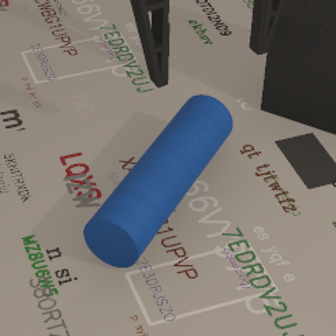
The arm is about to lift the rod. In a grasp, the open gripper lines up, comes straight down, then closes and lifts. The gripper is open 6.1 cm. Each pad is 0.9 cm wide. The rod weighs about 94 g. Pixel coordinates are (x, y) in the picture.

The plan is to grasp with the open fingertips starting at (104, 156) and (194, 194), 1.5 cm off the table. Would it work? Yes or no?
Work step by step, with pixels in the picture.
Way in: clear.
The fingers overlap it by 1.9 cm from their tips.
Width at the pads: 3.3 cm
Once gripped, the pads press on it head-on.
Weight: about 94 g
Center of mass: (162, 176), 0.1 cm horizontally from the middle of where it's gripped
The pads can hold that.
Answer: Yes
